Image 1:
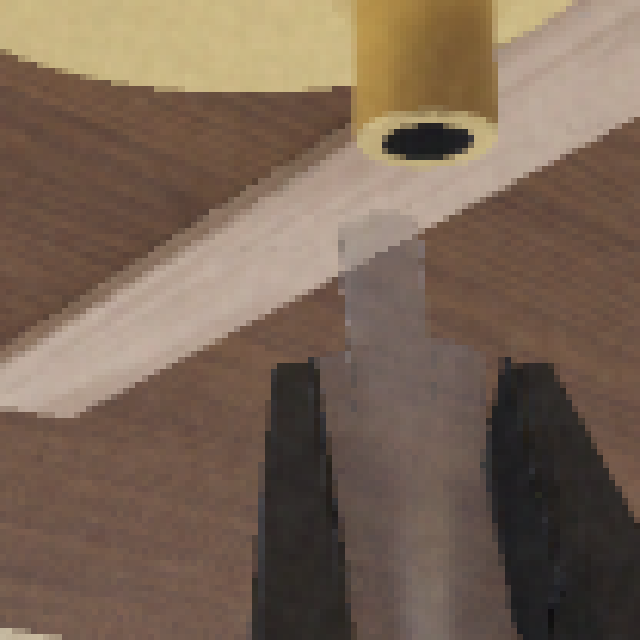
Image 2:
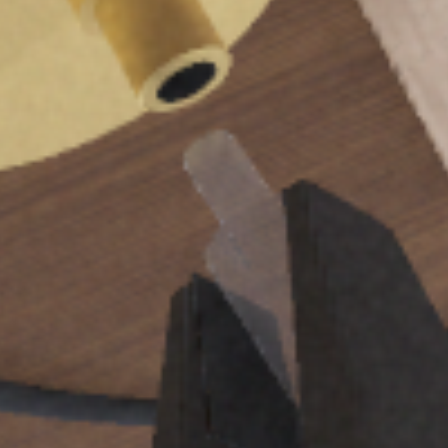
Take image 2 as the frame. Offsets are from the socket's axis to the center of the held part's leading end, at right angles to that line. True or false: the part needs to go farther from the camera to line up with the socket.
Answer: False
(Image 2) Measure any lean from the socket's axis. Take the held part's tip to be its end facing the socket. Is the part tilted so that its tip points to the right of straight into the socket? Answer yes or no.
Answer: no
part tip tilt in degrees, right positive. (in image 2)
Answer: -4
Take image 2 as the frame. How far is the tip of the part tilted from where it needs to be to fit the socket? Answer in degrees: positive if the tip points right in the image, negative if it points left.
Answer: -4°
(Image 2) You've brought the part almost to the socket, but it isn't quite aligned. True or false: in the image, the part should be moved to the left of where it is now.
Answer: False
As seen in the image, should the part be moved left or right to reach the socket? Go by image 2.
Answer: Right
